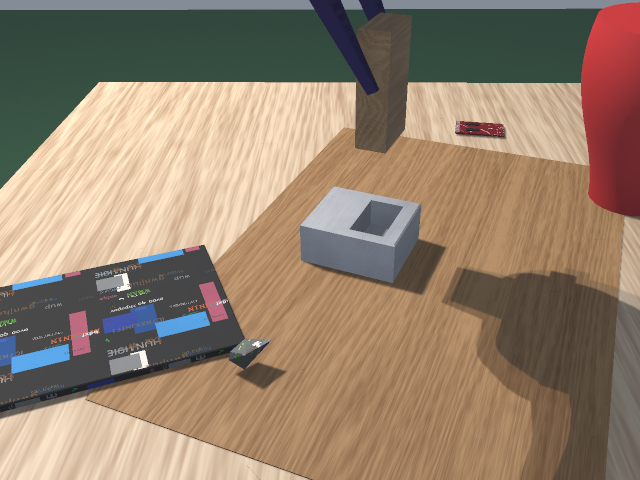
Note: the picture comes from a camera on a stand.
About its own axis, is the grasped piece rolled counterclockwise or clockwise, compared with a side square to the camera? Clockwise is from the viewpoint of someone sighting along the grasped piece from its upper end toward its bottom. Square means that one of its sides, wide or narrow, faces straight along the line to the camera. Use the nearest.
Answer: Clockwise

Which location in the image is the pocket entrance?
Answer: x=377, y=217

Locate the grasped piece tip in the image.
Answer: x=380, y=139

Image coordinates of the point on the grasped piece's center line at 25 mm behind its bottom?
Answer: x=382, y=102

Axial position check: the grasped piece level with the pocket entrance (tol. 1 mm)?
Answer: No

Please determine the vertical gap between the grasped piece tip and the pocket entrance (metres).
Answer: 0.0600

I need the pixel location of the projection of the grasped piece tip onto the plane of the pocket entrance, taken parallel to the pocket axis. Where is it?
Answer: x=377, y=217
